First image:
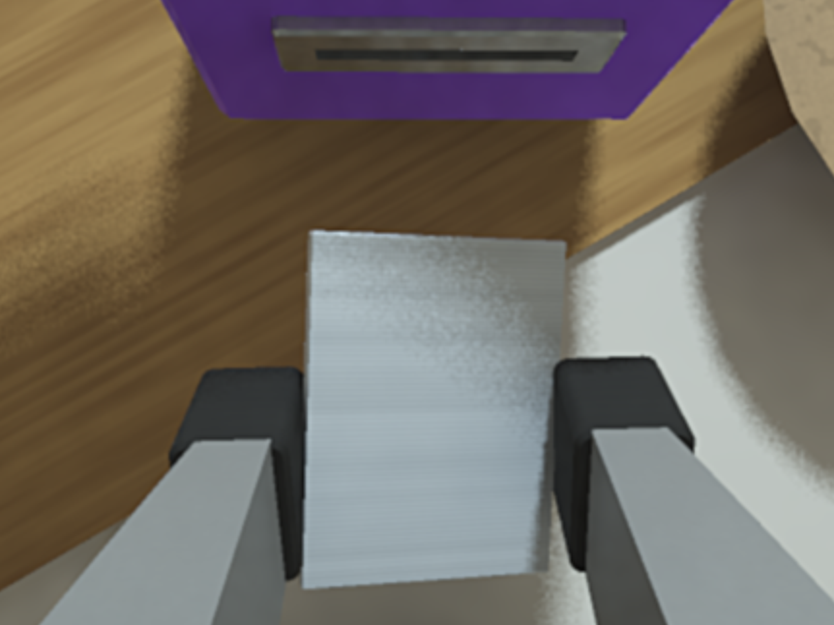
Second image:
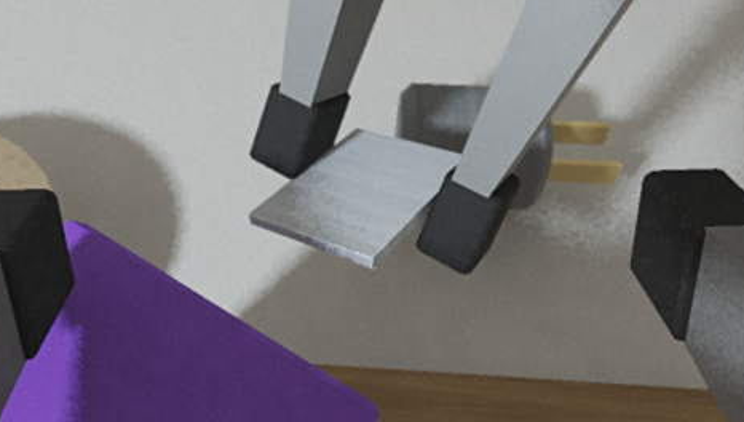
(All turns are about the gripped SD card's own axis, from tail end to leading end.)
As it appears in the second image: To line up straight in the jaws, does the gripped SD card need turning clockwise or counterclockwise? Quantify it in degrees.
17° clockwise
